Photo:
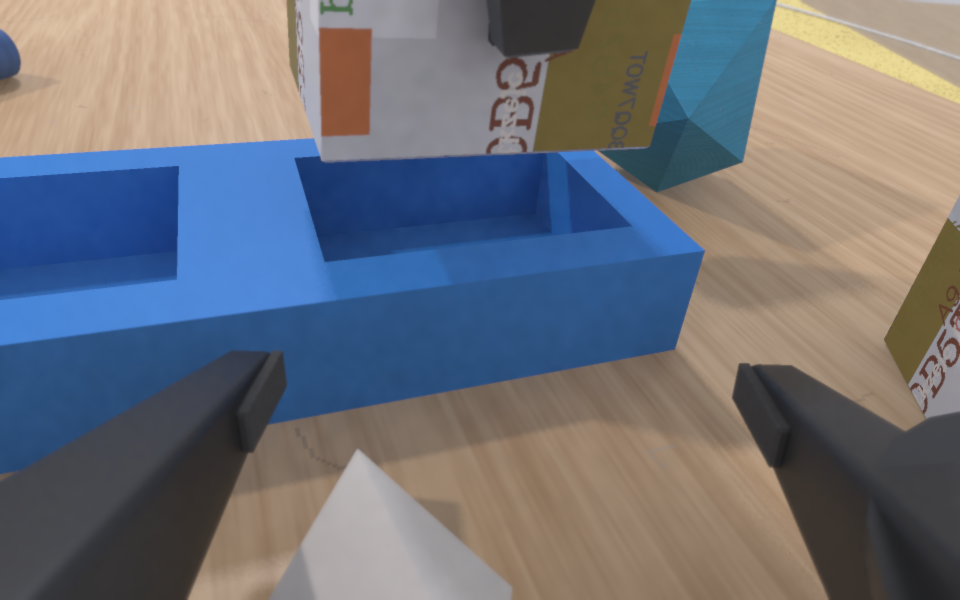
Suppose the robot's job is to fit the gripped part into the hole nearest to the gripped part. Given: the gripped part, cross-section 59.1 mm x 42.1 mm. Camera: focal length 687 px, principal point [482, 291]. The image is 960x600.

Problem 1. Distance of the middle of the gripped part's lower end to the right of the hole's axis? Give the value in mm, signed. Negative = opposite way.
0
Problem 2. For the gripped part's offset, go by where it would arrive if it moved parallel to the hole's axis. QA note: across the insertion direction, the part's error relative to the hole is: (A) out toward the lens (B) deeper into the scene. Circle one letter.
A
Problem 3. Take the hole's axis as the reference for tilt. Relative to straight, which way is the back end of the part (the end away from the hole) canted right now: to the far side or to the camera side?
Camera side
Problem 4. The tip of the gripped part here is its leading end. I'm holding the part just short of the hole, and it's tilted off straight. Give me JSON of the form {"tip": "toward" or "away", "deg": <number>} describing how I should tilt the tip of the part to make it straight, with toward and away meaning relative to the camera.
{"tip": "toward", "deg": 2}
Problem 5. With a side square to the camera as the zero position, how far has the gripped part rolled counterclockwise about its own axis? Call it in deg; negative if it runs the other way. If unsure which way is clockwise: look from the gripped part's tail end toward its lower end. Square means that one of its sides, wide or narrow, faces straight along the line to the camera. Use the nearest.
20
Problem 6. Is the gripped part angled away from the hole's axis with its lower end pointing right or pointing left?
Left
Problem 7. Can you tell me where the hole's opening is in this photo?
[455, 190]
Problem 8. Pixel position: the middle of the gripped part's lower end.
[461, 107]
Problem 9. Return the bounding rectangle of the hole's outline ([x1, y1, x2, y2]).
[294, 140, 632, 262]
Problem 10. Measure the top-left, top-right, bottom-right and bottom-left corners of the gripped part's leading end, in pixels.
[293, 69], [554, 69], [643, 148], [325, 162]
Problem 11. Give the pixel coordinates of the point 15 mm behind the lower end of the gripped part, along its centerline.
[469, 27]
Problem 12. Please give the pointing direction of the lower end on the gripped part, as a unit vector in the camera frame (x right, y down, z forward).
[-0.12, 0.80, 0.59]
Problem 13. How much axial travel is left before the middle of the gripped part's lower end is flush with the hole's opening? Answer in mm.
18 mm
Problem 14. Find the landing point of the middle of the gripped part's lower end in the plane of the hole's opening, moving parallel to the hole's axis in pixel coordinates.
[456, 193]
